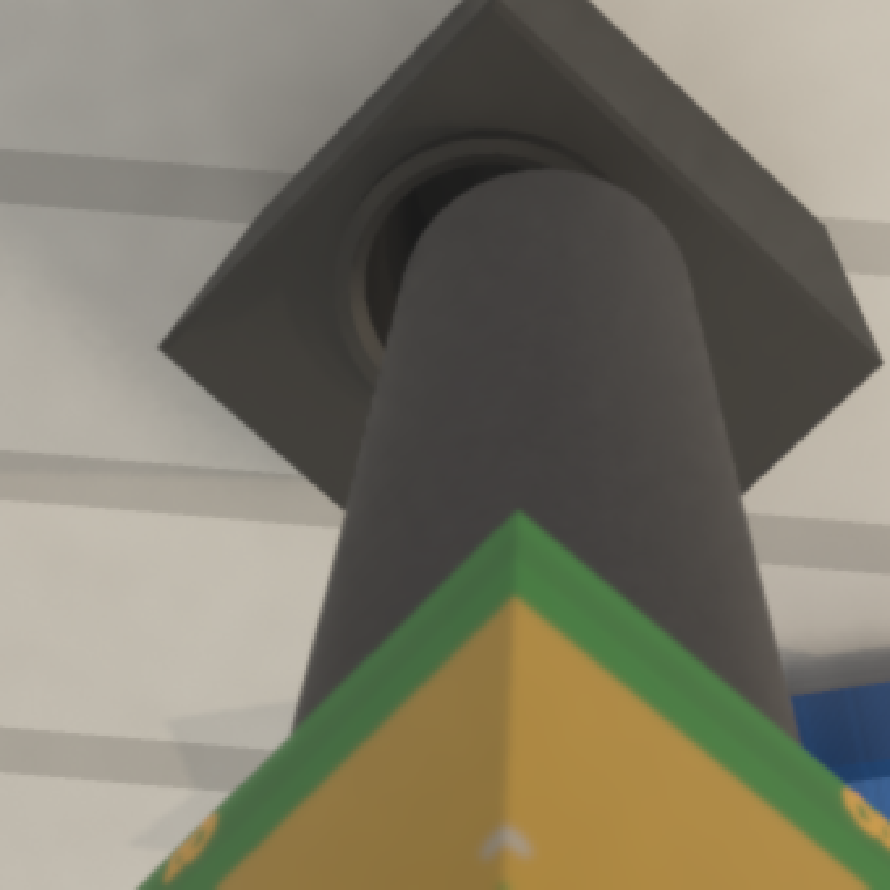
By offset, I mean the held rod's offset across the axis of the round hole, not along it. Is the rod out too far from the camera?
No

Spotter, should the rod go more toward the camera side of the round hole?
No

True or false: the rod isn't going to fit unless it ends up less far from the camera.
False

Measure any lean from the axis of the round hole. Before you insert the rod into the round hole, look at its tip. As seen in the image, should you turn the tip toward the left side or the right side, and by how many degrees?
The right side, 3 degrees

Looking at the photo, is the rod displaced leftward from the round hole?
No
